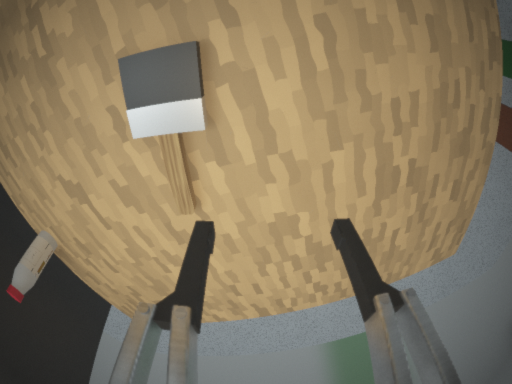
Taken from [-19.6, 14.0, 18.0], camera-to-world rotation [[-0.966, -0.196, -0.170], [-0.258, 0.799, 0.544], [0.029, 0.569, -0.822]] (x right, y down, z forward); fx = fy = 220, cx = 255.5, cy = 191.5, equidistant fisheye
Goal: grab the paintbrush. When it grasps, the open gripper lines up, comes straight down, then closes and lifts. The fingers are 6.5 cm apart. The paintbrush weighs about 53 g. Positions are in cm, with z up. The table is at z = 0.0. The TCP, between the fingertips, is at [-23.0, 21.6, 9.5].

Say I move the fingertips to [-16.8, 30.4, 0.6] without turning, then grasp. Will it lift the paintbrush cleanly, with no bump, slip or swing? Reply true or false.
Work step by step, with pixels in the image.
Open fingertips: [159, 216] and [216, 217]
Their height above the table: 0.6 cm
Way in: clear.
Between the pads: nothing. They close 0.3 cm to the side of it.
Answer: false

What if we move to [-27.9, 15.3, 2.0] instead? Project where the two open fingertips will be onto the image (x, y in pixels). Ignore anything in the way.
[309, 105] and [382, 113]

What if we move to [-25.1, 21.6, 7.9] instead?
[252, 216] and [351, 214]
